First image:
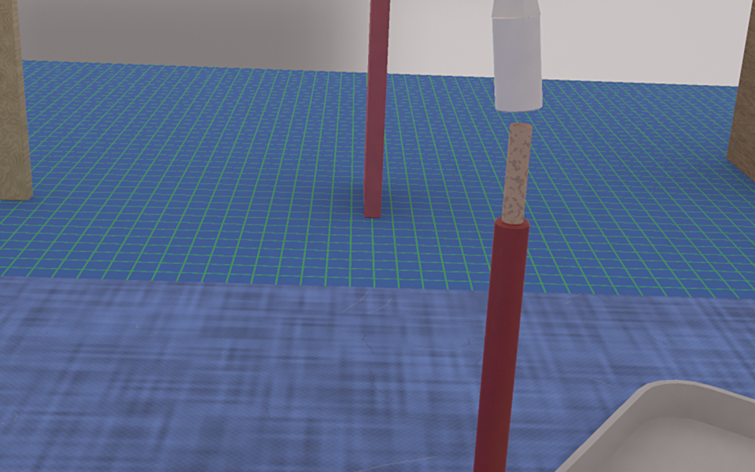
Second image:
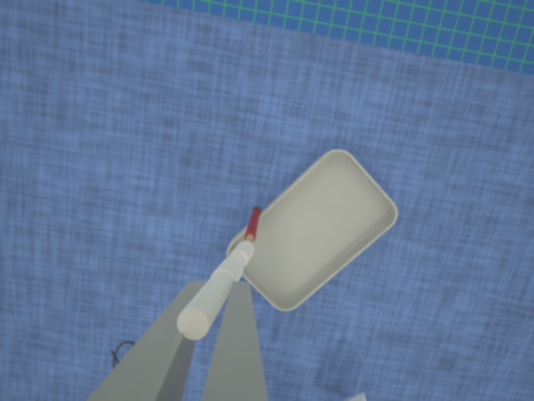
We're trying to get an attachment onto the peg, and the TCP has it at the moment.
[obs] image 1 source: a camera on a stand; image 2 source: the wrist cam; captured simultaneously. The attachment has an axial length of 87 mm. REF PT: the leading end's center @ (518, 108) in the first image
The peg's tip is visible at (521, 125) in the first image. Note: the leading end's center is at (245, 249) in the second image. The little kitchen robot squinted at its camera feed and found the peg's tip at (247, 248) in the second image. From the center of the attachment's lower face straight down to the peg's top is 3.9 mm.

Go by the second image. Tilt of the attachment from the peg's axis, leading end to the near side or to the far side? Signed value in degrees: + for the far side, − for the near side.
4
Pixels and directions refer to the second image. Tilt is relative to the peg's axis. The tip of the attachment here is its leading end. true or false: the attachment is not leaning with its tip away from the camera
false
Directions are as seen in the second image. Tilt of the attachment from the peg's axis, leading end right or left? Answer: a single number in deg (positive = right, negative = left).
7
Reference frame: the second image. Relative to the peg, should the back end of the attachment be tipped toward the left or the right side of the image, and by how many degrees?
Toward the right side, 7 degrees
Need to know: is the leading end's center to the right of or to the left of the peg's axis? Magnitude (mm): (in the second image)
0.8 mm left
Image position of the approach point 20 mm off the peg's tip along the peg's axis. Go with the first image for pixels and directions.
(529, 40)
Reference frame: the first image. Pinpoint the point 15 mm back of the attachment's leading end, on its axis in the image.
(516, 43)
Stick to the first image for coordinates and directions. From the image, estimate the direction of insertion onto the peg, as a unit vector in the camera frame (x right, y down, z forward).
[-0.04, 0.94, 0.35]
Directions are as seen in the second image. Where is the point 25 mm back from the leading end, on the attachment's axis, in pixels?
(237, 261)
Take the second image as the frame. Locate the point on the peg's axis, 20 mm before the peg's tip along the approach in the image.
(244, 260)
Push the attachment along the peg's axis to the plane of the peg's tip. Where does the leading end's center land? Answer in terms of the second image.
(246, 247)
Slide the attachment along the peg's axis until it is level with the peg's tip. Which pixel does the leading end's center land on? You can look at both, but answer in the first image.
(517, 124)
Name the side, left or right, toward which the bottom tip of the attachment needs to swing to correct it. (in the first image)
left
